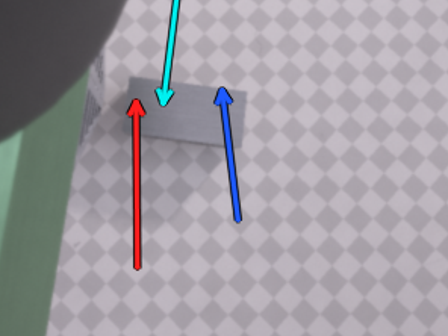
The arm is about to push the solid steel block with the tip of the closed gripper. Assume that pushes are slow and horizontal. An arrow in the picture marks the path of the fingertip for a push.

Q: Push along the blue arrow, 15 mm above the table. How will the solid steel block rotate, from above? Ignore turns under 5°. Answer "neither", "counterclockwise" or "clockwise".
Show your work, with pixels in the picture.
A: The push goes from (238, 220) to (222, 90).
In the picture, it goes mostly up.
The center of mass is at (182, 114).
The push's line passes right of the center of mass.
Pushing up, right of the center of mass, turns it counterclockwise.
Answer: counterclockwise
